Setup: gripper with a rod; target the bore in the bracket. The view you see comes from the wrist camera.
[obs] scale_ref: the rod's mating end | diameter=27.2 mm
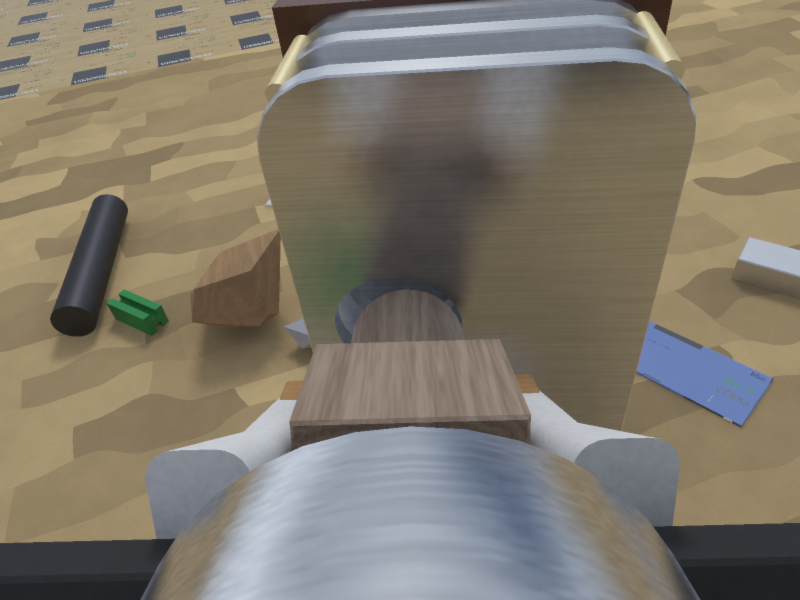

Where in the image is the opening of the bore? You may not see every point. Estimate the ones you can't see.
(398, 326)

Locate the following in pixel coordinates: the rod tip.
(407, 340)

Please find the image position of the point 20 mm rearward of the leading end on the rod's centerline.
(408, 375)

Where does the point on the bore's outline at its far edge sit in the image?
(394, 368)

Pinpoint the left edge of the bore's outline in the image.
(334, 319)

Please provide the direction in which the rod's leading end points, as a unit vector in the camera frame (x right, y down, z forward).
[0.00, -0.31, 0.95]

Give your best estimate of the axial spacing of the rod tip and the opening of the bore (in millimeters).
6

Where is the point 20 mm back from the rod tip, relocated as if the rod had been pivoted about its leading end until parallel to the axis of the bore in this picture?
(401, 406)

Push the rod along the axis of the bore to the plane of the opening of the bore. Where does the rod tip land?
(409, 322)

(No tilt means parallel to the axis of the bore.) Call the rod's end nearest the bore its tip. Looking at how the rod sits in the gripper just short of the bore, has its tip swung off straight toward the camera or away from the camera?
Its tip has swung 25° away from the camera.

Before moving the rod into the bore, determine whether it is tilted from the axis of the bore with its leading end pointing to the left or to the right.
Left

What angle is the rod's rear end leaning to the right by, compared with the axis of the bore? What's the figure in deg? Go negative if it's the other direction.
+2

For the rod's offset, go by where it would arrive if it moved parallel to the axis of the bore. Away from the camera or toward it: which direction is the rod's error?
Toward the camera.

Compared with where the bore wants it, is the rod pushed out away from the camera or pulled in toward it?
Pulled in
